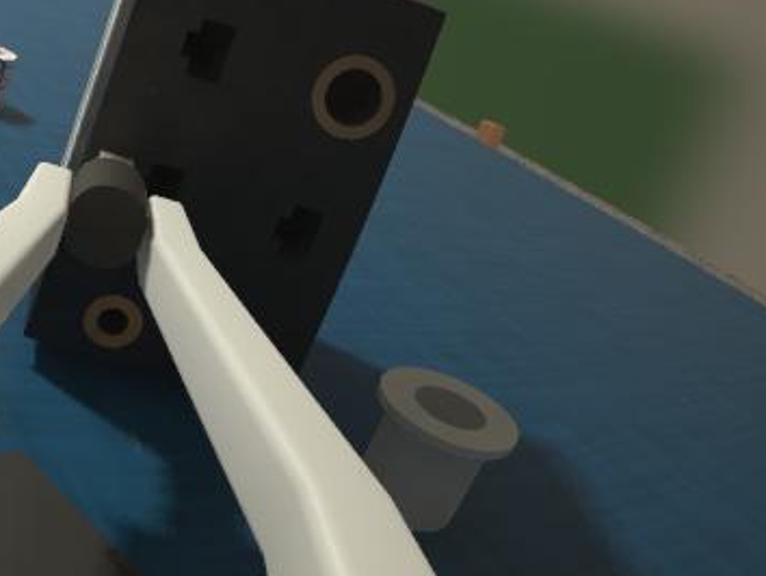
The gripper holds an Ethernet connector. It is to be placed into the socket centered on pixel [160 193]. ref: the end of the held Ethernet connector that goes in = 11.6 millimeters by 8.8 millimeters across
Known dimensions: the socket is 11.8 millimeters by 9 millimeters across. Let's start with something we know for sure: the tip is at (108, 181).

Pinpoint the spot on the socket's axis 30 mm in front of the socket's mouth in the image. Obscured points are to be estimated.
(168, 252)

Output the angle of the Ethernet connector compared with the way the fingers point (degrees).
8°

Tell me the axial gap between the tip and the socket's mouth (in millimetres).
1.0 mm

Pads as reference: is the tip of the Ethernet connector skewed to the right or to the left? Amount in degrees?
Right, 3°

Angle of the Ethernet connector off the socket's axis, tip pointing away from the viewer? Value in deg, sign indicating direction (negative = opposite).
8

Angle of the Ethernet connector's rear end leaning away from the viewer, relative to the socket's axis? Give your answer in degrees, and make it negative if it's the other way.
-8

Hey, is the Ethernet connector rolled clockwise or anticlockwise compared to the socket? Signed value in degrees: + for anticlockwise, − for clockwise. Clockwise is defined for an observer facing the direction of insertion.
0

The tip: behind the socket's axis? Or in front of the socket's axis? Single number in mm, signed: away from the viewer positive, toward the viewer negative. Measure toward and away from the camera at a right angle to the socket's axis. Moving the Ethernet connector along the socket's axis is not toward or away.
-3.6
